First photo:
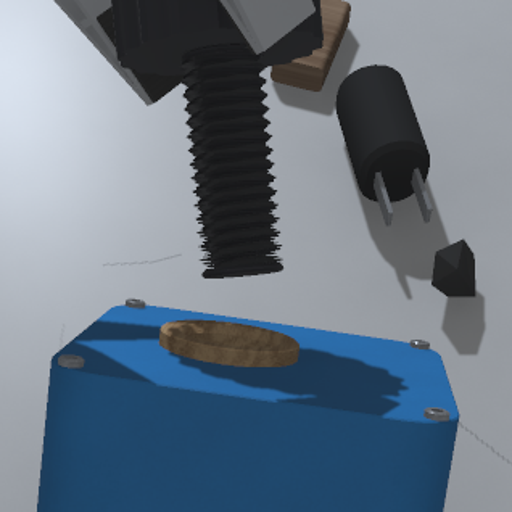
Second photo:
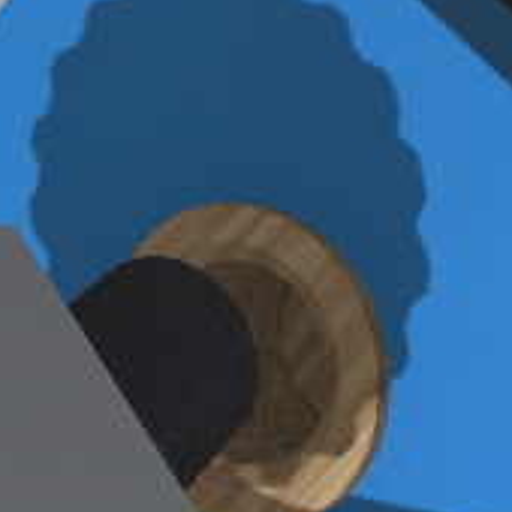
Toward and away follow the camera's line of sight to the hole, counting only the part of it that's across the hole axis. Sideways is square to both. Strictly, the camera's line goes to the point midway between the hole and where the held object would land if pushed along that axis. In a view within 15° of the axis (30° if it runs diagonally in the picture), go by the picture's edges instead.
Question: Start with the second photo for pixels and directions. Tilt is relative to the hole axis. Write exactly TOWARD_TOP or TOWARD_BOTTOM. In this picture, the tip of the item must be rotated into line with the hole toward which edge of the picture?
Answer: TOWARD_BOTTOM
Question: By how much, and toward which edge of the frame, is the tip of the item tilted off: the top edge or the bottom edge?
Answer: 17° toward the top edge
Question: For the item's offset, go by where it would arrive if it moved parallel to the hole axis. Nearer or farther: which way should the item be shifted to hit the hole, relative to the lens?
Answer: Farther
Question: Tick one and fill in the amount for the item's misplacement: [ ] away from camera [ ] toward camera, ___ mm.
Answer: Toward camera, 0.9 mm
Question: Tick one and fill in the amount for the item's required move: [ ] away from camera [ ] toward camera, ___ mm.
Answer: Away from camera, 0.9 mm
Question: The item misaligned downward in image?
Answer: No
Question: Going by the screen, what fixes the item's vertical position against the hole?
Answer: Bring it lower
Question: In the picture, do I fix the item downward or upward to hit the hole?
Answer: Fix it downward in the picture.
